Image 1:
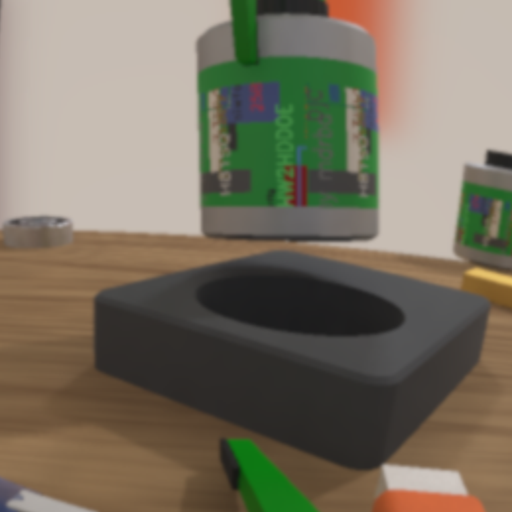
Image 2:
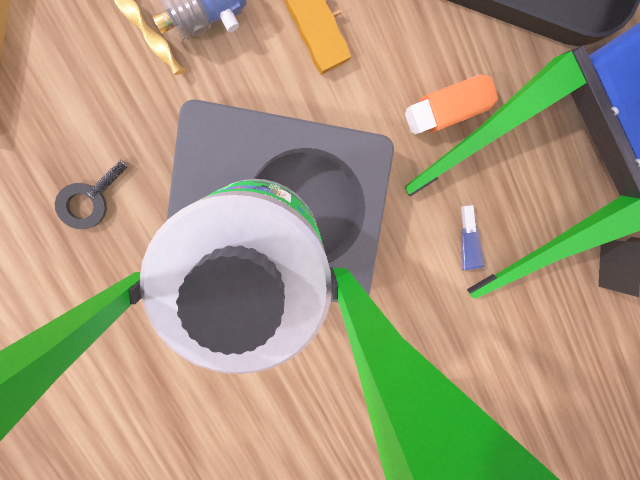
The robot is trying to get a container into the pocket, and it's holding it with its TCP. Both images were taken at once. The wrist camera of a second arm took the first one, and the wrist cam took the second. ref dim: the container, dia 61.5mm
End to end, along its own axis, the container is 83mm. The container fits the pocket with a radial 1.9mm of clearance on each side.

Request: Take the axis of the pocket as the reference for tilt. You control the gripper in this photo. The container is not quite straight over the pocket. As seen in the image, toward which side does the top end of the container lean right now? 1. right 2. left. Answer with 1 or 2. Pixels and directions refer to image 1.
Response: 2

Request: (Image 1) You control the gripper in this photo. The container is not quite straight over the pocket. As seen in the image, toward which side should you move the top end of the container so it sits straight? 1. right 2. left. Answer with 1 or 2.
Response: 1

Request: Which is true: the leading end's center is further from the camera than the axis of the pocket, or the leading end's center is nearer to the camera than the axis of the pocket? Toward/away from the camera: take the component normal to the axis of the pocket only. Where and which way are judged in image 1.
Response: Further

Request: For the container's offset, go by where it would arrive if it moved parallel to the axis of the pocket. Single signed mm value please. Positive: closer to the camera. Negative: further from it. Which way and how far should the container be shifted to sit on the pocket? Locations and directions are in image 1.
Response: 30.1
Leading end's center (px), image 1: (289, 236)
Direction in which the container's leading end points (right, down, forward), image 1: [0.02, 0.95, 0.30]
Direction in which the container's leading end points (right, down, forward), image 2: [-0.07, -0.23, 0.97]
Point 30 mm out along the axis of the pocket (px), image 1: (310, 204)
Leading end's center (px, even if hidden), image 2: (257, 240)
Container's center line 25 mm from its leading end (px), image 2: (252, 253)
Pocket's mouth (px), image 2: (306, 208)

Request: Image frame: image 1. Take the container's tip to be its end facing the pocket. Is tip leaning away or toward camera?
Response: toward
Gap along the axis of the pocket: 14.6 mm
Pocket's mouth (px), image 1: (300, 301)

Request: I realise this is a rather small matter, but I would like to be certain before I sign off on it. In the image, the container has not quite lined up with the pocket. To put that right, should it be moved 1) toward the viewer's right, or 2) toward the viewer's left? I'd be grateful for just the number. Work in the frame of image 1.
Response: 1

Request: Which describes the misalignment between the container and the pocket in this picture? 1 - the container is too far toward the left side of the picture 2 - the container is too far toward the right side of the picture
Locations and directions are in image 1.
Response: 1
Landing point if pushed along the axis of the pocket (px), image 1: (285, 277)
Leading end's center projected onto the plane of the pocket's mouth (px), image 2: (258, 237)
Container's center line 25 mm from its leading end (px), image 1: (289, 165)
